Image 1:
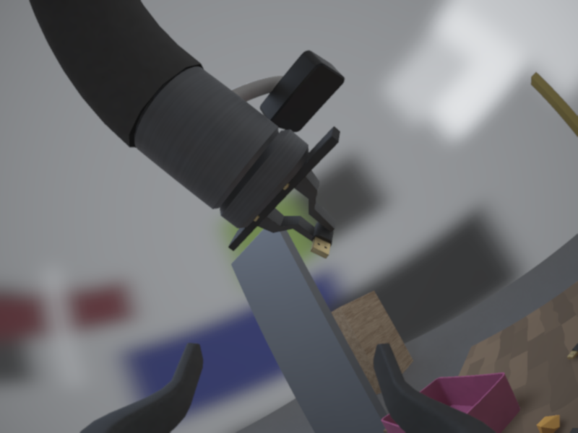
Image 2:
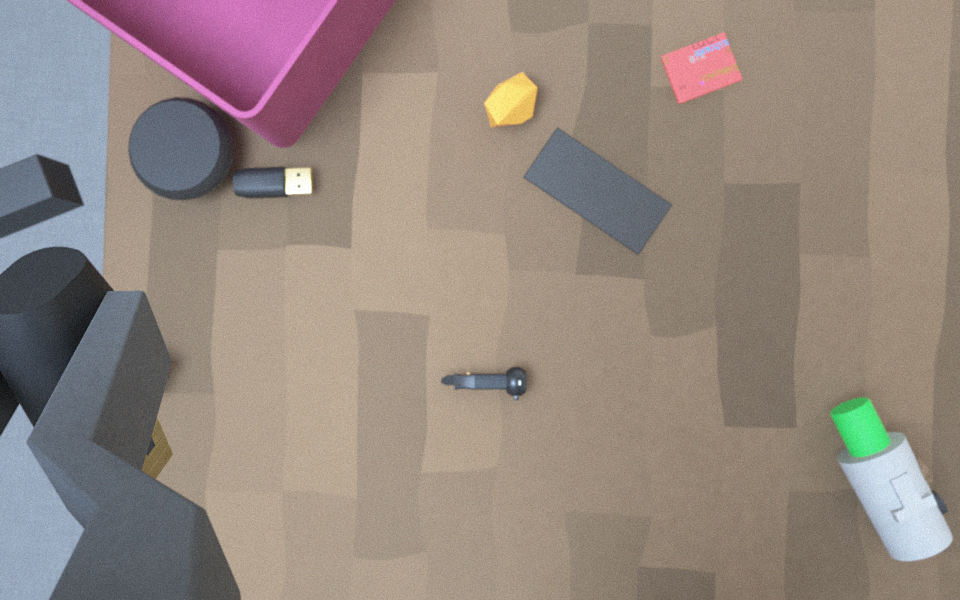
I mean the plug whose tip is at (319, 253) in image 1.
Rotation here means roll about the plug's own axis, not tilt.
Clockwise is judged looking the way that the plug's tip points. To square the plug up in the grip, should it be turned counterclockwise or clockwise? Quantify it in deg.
counterclockwise, 15°
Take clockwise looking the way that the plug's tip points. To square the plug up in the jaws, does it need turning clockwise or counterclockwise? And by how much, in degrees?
counterclockwise, 15°
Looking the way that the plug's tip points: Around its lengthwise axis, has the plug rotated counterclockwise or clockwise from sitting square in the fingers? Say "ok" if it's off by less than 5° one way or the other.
clockwise
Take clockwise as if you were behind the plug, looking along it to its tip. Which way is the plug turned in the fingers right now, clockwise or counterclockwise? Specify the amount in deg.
clockwise, 15°
